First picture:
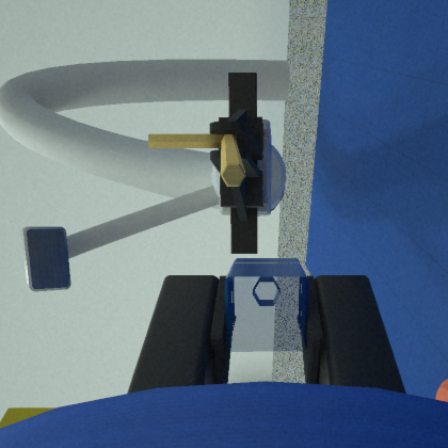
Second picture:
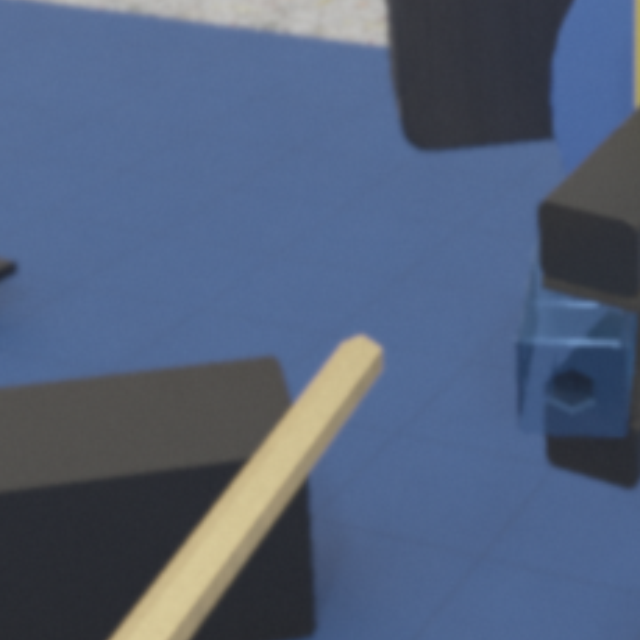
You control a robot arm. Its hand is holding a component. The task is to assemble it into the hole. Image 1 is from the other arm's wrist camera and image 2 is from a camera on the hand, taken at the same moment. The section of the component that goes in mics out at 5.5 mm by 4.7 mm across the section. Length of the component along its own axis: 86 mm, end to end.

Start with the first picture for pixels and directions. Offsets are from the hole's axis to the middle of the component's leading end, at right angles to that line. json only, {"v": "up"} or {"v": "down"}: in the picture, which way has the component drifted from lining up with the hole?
{"v": "up"}
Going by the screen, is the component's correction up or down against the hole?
The correction is down on the screen.
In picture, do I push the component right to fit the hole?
Yes
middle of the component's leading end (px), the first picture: (233, 175)
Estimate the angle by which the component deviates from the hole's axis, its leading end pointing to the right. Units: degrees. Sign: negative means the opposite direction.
5
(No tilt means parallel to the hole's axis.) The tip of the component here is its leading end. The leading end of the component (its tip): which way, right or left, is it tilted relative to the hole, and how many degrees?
Right, 5°
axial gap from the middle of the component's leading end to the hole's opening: 4 mm
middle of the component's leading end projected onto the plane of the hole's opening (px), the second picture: (370, 335)
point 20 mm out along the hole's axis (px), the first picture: (266, 272)
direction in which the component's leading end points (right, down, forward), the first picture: [0.09, 0.43, -0.90]
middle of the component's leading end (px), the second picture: (363, 354)
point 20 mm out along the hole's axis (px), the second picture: (556, 500)
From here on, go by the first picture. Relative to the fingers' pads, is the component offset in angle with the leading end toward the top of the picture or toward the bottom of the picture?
down
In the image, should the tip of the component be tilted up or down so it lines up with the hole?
up
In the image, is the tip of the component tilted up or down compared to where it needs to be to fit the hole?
down
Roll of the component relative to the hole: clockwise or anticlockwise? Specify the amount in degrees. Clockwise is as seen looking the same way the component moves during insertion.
0°
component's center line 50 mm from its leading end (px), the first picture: (229, 150)
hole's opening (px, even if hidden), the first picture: (266, 287)
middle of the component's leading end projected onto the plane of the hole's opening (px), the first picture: (232, 174)
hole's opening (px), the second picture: (571, 390)
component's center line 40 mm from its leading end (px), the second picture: (209, 560)
